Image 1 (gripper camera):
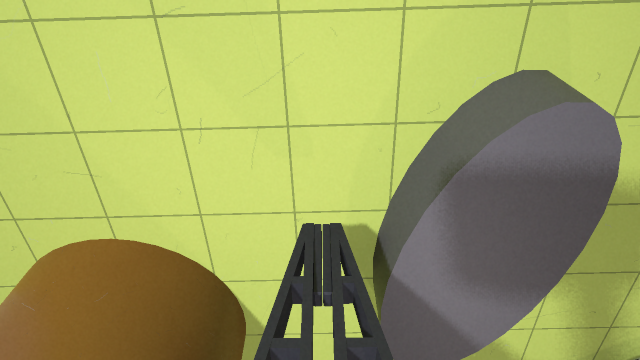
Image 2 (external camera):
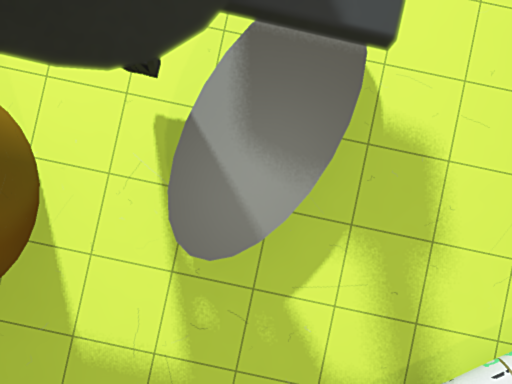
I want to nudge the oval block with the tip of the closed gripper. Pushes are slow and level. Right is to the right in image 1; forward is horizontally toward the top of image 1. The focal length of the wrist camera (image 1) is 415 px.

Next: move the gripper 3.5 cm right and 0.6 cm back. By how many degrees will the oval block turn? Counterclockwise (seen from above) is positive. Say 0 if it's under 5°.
0
